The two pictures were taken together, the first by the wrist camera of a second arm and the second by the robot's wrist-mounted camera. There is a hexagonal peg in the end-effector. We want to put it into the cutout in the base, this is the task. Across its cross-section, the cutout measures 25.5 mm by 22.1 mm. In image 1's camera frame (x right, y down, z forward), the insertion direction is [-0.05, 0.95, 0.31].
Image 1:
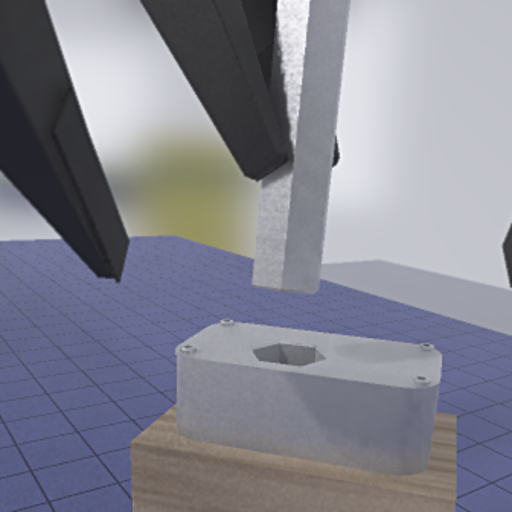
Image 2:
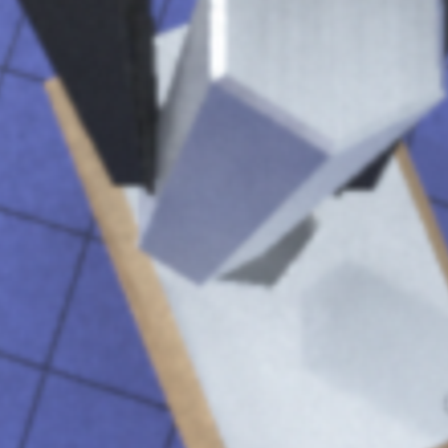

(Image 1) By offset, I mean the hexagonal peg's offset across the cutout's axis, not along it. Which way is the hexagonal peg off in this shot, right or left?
It's off to the left.
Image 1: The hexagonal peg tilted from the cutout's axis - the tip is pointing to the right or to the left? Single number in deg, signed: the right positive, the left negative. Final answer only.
-3
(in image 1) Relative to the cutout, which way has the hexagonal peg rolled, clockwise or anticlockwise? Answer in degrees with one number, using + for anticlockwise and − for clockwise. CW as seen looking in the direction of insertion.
-23
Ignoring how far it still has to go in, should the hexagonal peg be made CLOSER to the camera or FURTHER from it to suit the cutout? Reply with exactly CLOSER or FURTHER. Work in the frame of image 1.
FURTHER
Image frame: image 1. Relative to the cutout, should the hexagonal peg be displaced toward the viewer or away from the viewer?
Away from the viewer
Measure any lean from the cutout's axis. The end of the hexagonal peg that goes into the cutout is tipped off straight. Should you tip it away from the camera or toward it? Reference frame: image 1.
away
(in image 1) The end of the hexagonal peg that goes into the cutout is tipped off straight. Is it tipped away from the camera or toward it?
toward
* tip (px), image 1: (285, 290)
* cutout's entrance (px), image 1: (289, 352)
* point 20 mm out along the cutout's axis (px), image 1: (292, 292)
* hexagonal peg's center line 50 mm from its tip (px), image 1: (303, 117)
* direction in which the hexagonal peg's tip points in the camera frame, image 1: [-0.10, 0.98, 0.16]
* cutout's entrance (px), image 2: (245, 217)
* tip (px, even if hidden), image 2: (200, 216)
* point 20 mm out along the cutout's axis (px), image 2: (246, 201)
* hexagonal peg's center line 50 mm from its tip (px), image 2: (254, 136)
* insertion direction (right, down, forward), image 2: [0.03, 0.04, 1.00]
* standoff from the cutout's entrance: 0.0221 m
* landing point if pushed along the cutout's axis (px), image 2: (204, 232)
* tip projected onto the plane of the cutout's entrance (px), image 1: (282, 359)
